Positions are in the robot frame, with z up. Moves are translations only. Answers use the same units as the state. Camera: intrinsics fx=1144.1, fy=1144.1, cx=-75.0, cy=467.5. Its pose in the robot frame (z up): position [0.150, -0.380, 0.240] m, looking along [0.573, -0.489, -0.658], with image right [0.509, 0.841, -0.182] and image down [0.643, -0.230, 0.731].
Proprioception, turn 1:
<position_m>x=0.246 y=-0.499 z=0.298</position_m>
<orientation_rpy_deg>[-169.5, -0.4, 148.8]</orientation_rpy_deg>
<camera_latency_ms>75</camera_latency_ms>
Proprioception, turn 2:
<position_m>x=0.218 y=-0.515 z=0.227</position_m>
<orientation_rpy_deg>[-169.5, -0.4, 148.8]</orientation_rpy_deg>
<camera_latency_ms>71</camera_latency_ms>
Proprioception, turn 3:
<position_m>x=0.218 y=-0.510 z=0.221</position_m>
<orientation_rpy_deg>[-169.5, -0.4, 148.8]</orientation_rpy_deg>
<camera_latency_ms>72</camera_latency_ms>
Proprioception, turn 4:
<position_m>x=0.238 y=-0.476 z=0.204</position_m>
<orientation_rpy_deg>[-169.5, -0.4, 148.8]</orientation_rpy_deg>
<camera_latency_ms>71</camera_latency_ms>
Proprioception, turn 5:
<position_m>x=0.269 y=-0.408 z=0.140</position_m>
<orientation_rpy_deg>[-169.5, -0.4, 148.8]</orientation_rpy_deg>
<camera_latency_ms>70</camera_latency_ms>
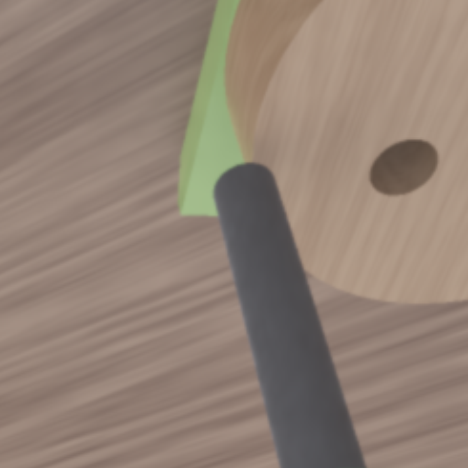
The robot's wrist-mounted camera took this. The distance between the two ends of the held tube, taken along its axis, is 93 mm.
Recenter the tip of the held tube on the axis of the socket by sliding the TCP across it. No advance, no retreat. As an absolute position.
x=0.286 y=-0.383 z=0.134
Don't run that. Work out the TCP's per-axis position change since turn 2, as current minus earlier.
x=0.051 y=0.107 z=-0.087
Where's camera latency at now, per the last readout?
70 ms
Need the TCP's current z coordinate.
0.140 m
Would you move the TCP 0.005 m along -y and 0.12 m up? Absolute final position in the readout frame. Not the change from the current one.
x=0.269 y=-0.413 z=0.260
